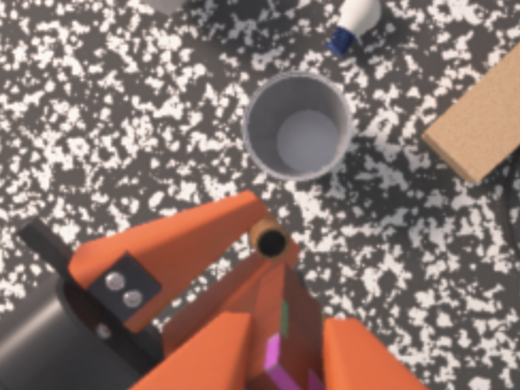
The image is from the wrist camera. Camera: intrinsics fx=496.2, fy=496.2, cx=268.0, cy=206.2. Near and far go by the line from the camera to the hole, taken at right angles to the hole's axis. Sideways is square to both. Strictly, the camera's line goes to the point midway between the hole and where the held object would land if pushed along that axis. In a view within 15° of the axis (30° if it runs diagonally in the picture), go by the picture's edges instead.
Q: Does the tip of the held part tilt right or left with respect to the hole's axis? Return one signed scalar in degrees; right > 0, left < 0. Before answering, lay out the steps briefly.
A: Tip at (291, 279)
50 mm back along its center line: (287, 381)
If it were straight, that would be at (354, 382)
The difference has a component of 55.9 px left
At about 5.16 px/mm, that's 55.9 / 5.16 = 10.8 mm
Its tail end leans asin(10.8 / 50) = 12° that way, so its tip points right
Final answer: 12

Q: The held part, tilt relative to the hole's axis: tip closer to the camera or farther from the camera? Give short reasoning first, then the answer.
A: Tip at (291, 279)
50 mm back along its center line: (287, 381)
If it were straight, that would be at (354, 382)
The difference has a component of 30.9 px closer to the camera
At about 4.25 px/mm, that's 30.9 / 4.25 = 7.3 mm
Its tail end leans asin(7.3 / 50) = 8° that way, so its tip points farther from the camera
Final answer: Farther

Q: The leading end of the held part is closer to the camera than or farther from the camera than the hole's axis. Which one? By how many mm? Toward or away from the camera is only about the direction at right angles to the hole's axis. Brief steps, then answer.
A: Tip at (291, 279), hole at (272, 243)
Gap along the axis ≈ 27.0 mm
Pushed straight in, it lands at (272, 247)
Its miss has a component of 3.2 px farther from the camera
Scale that way ≈ 2.69 px/mm
Offset = 3.2 / 2.69 = 1.2 mm
Final answer: 1.2 mm farther
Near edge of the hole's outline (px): (265, 232)
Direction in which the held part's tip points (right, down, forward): [0.06, -0.25, 0.97]
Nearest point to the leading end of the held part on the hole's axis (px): (291, 275)
